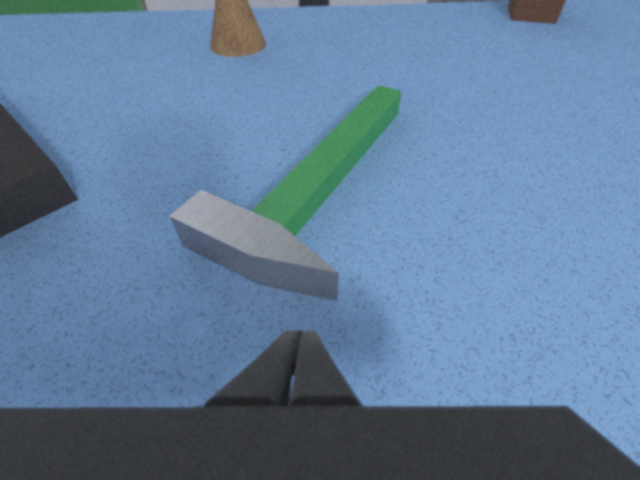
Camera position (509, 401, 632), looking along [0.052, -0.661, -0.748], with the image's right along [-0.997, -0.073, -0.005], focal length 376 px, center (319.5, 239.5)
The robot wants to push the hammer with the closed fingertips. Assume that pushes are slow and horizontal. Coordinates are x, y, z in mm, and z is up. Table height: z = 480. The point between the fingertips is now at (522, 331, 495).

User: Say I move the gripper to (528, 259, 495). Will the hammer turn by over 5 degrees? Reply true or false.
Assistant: true
